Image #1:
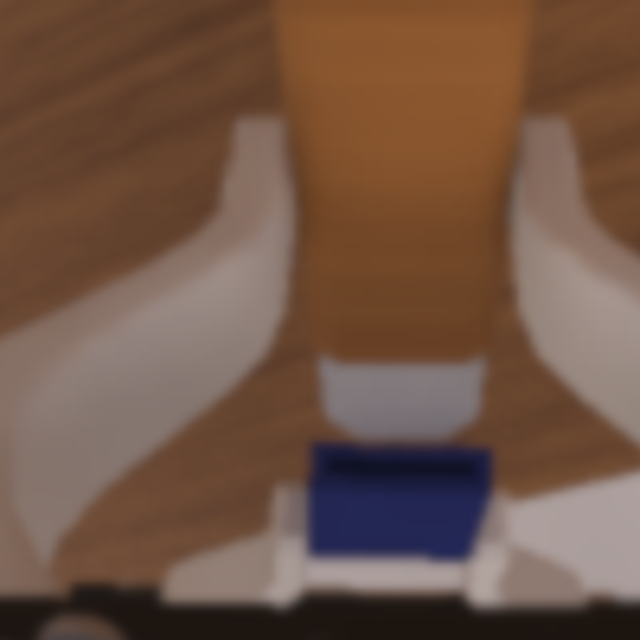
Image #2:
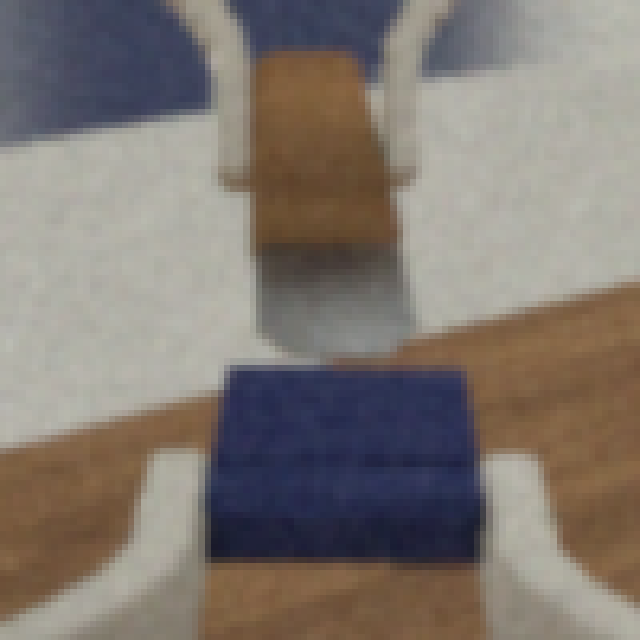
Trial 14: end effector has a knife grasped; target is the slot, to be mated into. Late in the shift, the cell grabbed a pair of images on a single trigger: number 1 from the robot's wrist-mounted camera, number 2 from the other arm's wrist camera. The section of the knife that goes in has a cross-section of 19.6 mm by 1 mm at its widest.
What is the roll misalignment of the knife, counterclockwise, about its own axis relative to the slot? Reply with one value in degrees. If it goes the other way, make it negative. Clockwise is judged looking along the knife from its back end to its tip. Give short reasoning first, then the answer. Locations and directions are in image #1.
Across its tip, its midline runs from (359, 436) to (444, 436)
Matched to the slot, that would run from (359, 436) to (444, 436)
So it's rolled about 0°
Answer: 0
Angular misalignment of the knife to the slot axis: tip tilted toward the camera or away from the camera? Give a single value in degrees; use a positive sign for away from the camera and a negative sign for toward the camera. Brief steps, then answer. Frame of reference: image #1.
Tip at (401, 436)
50 mm back along its center line: (402, 259)
If it were straight, that would be at (432, 243)
The difference has a component of 20.0 px toward the camera
At about 8.1 px/mm, that's 20.0 / 8.1 = 2.5 mm
Its back end leans asin(2.5 / 50) = 3° that way, so its tip points away from the camera
Answer: 3
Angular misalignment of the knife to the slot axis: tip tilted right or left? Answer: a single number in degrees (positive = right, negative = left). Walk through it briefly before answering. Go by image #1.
Tip at (401, 436)
50 mm back along its center line: (402, 259)
If it were straight, that would be at (432, 243)
The difference has a component of 26.6 px left
At about 9.49 px/mm, that's 26.6 / 9.49 = 2.8 mm
Its back end leans asin(2.8 / 50) = 3° that way, so its tip points right
Answer: 3
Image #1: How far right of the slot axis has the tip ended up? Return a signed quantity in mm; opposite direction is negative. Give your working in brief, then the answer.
Tip at (401, 436), slot at (401, 468)
Gap along the axis ≈ 11.1 mm
Pushed straight in, it lands at (396, 468)
Its miss has a component of 4.5 px left
Scale that way ≈ 7.09 px/mm
Offset = 4.5 / 7.09 = 0.6 mm
Answer: -0.6
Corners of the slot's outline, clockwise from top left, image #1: (326, 457), (475, 462), (475, 478), (326, 474)
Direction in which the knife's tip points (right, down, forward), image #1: [-0.01, 0.50, 0.87]
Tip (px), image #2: (340, 356)
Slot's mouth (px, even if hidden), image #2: (345, 397)
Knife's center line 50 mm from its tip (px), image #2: (322, 207)
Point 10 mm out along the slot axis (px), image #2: (346, 360)
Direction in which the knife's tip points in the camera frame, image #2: [0.06, 0.51, -0.86]
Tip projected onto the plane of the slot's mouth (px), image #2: (339, 397)
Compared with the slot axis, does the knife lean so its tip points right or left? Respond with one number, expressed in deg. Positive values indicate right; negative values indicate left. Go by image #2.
4
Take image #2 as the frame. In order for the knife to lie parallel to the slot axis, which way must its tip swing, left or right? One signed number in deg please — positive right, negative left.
-4
